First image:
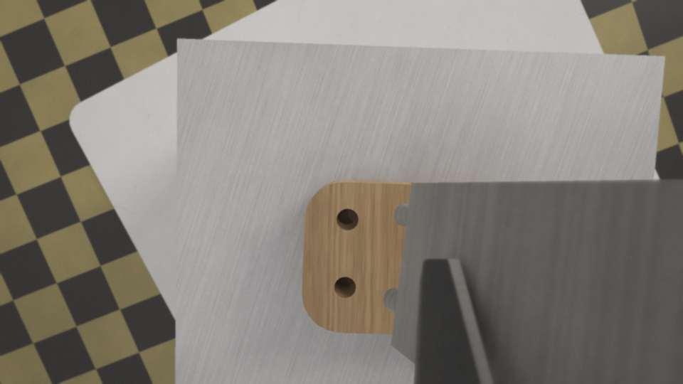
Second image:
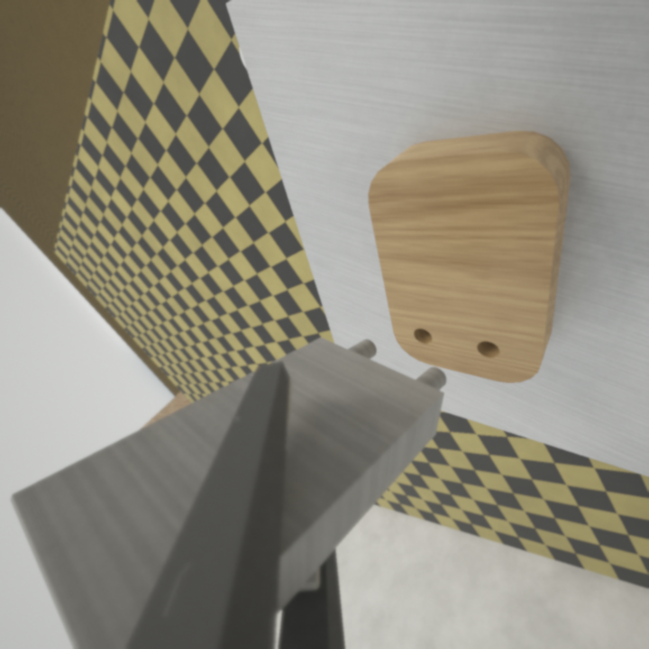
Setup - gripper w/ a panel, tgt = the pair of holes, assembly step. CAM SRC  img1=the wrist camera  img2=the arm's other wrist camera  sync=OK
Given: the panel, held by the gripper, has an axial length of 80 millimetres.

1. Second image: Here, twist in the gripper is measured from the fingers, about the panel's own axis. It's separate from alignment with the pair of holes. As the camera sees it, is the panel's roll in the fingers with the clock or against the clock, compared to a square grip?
with the clock
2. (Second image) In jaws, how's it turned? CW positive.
+8°
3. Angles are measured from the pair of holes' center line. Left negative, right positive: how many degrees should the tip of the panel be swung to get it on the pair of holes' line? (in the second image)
-12°
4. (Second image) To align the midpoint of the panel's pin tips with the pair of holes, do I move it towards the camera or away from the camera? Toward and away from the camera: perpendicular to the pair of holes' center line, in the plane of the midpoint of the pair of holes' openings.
away
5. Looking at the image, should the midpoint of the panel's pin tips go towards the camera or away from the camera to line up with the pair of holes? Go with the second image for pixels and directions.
away
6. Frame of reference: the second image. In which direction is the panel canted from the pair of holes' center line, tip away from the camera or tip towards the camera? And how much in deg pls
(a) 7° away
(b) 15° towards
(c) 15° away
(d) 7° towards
c
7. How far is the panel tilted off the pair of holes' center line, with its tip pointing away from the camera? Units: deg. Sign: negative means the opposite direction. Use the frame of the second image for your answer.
15
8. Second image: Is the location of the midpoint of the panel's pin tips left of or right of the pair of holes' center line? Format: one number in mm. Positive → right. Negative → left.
-9.9
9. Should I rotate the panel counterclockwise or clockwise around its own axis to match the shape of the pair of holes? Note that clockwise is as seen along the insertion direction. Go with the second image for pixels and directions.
counterclockwise
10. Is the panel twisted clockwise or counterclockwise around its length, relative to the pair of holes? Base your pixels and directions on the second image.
clockwise
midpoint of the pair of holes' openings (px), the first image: (346, 253)
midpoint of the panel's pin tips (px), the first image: (398, 256)
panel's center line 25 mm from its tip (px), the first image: (455, 276)
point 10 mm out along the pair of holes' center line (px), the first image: (346, 261)
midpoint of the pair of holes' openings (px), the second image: (453, 342)
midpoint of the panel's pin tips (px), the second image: (401, 361)
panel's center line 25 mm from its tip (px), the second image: (342, 404)
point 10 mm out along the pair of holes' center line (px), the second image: (442, 363)
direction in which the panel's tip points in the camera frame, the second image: [0.66, -0.31, 0.68]
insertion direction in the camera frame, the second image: [0.55, -0.60, 0.58]
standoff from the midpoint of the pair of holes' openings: 23.8 mm
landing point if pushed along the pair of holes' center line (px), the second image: (435, 309)
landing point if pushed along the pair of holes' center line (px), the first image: (387, 238)
